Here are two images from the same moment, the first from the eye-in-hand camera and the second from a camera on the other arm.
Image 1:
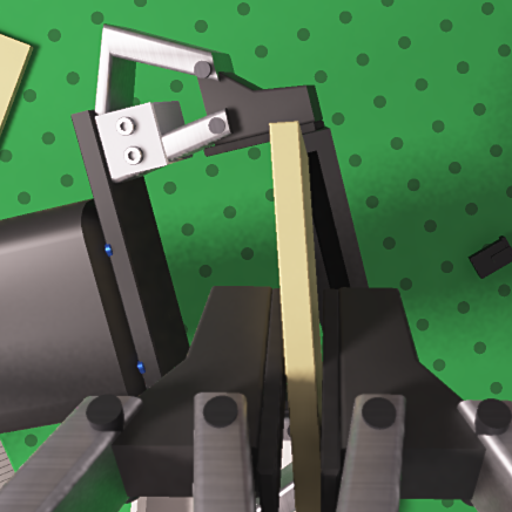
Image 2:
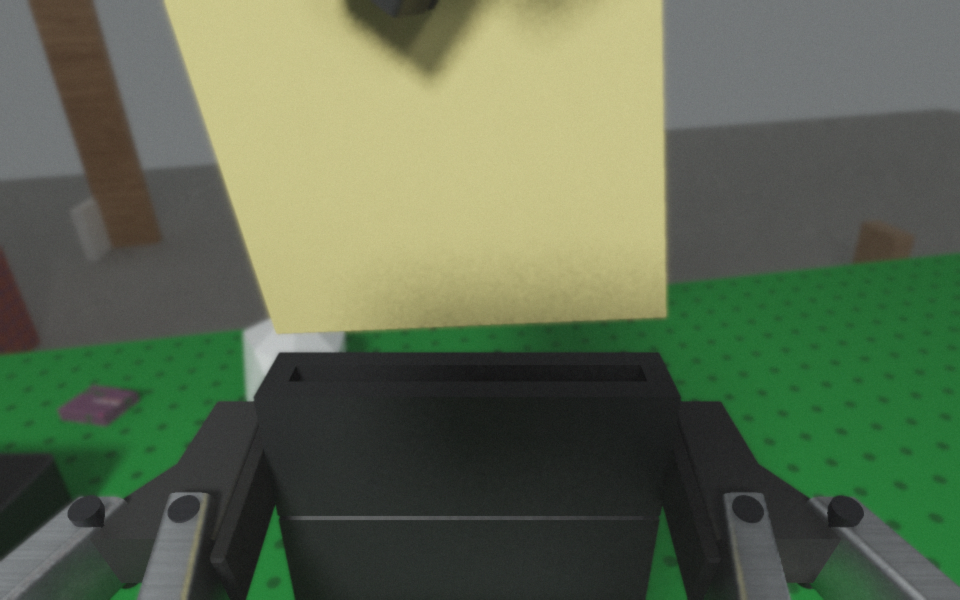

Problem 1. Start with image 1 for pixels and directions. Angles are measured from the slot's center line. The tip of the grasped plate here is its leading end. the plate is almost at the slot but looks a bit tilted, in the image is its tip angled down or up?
its tip is angled down.

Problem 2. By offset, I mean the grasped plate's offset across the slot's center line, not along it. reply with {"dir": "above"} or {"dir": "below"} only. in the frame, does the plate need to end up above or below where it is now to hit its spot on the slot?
{"dir": "above"}

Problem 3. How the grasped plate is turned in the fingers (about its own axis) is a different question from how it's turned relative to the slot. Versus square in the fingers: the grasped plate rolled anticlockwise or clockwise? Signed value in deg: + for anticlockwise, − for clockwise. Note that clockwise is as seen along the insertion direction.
5

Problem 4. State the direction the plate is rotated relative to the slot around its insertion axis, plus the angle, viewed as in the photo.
clockwise, 10°

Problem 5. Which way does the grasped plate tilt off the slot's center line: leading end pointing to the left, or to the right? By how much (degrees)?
1° right
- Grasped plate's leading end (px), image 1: (307,288)
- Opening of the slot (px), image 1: (336,271)
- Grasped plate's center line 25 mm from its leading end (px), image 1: (305,300)
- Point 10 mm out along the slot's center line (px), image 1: (337,280)
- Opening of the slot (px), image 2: (468,373)
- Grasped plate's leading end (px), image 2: (460,320)
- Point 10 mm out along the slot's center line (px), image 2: (467,323)
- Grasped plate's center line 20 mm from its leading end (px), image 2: (437,195)
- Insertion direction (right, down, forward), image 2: [0.00, 0.90, 0.44]
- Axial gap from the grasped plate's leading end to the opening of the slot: 14.4 mm
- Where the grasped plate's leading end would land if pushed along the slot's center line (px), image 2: (461,397)
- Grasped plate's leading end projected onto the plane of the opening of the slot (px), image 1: (307,274)

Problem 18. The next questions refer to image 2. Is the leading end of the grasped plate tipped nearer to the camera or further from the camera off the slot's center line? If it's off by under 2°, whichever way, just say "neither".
neither

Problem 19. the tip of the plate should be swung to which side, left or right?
left
